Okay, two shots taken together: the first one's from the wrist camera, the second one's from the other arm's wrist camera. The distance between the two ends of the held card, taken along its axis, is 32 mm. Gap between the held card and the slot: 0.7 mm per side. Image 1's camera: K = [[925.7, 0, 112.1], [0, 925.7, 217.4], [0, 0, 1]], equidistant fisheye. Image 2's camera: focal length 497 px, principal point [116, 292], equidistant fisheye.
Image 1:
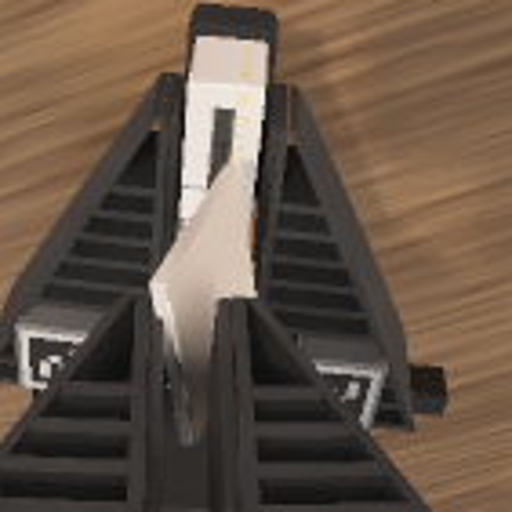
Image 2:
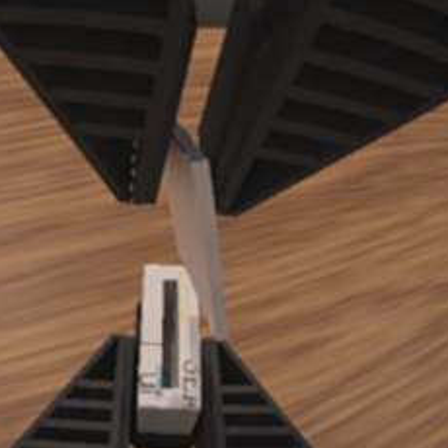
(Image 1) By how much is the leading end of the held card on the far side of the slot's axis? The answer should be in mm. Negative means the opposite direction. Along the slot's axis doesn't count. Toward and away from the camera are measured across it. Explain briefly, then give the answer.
Image 1: leading end at [242, 239], slot at [218, 174]
Image 2: leading end at [201, 292], slot at [170, 330]
Let g be the gap along the axis, d the offset away from image 1's camera, and s the offset to the right in image 1
s ≈ 4.6 mm
In image 1 it looks 9.0 mm out along the axis: 0.62 g + 0.78 d - 0.02 s = 9.0
In image 2 it looks 7.3 mm out along the axis: 0.53 g - 0.85 d + 0.09 s = 7.3
Solving: g = 13.9 mm, d = 0.6 mm
Answer: 0.6

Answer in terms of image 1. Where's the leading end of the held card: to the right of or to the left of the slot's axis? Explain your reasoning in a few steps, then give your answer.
Leading end at [242, 239], slot at [218, 174]
Gap along the axis ≈ 13.9 mm
Pushed straight in, it lands at [247, 180]
Its miss has a component of 29.1 px right
Scale that way ≈ 6.33 px/mm
Offset = 29.1 / 6.33 = 4.6 mm
Answer: right

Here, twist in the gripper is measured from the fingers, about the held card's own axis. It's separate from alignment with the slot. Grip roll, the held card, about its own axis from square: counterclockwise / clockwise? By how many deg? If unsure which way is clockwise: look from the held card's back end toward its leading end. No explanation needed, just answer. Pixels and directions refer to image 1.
counterclockwise, 12°

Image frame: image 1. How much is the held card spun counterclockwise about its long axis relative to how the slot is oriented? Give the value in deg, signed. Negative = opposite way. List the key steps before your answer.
Across its leading end, its midline runs from [235, 239] to [248, 239]
Matched to the slot, that would run from [235, 237] to [248, 241]
So it's rolled about 14° counterclockwise
Answer: 14

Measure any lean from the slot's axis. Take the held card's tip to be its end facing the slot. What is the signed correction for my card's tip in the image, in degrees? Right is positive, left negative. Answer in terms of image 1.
-12°

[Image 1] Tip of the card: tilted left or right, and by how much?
Right by 12°

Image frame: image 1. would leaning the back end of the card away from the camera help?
yes

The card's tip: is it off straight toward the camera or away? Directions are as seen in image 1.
Away, by 11°.

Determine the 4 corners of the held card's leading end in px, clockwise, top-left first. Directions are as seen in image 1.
[224, 164], [238, 164], [257, 308], [244, 307]

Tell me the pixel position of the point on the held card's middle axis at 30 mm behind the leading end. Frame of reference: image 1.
[178, 360]

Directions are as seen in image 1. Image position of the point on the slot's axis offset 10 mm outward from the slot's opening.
[213, 215]

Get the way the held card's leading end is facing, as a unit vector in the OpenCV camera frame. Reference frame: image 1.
[0.37, -0.47, 0.81]

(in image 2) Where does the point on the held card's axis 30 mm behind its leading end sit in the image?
[176, 137]

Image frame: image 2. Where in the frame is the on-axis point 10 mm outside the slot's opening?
[174, 301]

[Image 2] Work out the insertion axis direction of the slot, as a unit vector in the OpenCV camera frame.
[0.02, 0.58, 0.81]

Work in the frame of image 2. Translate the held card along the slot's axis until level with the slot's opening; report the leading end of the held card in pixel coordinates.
[193, 333]
